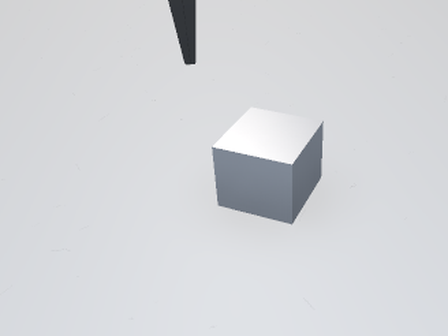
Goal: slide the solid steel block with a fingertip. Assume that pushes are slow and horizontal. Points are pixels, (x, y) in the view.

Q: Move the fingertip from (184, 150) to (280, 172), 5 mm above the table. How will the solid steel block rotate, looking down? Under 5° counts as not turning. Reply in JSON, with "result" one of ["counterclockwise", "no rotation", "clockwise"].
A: {"result": "clockwise"}
